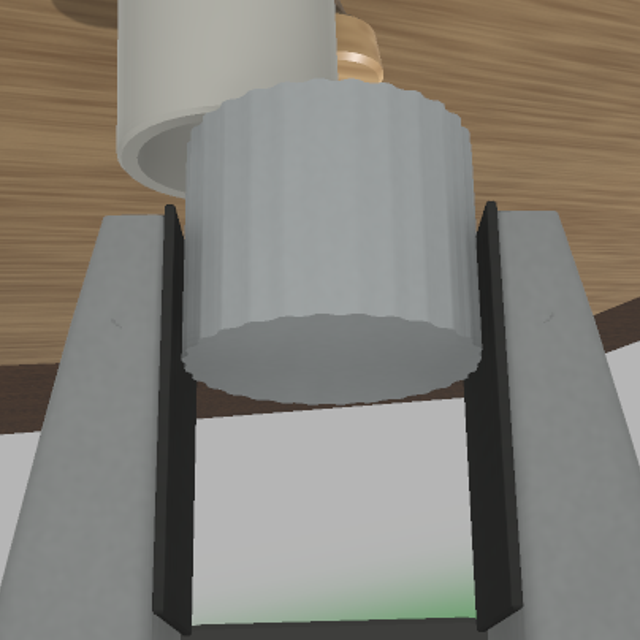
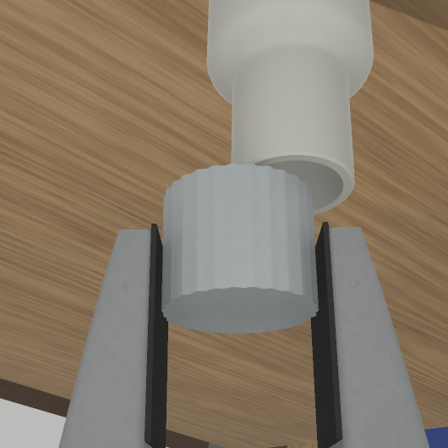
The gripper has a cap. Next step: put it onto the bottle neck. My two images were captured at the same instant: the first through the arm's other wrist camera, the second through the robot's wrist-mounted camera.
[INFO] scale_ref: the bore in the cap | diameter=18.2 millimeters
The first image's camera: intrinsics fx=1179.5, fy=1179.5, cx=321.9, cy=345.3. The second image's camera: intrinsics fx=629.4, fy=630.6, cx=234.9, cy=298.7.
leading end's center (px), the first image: (329, 152)
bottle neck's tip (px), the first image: (230, 161)
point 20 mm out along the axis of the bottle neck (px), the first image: (234, 407)
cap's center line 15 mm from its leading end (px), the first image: (332, 337)
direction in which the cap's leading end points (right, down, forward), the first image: [-0.01, -0.95, 0.32]
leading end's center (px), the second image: (238, 201)
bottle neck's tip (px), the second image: (292, 188)
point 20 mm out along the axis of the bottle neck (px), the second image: (295, 320)
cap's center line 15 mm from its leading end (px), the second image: (239, 298)
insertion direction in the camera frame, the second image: [0.01, -0.93, 0.36]
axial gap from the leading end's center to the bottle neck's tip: 0.8 mm
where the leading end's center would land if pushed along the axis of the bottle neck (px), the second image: (238, 197)
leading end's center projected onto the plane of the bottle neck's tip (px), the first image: (328, 144)

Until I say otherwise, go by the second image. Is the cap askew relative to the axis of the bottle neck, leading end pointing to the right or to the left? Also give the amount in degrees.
left, 1.3°

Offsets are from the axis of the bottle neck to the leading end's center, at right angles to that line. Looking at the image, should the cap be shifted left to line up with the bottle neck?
No

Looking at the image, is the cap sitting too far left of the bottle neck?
Yes

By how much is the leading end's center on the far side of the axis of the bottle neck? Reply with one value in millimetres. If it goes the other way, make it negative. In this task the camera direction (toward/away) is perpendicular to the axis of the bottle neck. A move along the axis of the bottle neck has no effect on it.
+2.2

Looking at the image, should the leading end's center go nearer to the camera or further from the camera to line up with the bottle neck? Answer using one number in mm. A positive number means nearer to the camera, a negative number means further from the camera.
+2.2

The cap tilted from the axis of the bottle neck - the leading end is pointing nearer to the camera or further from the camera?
nearer

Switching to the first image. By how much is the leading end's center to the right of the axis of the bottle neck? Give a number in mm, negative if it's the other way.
+7.8

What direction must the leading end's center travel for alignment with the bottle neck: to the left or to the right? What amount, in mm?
left, 7.8 mm

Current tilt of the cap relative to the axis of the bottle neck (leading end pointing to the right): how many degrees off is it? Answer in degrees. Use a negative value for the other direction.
+1.5
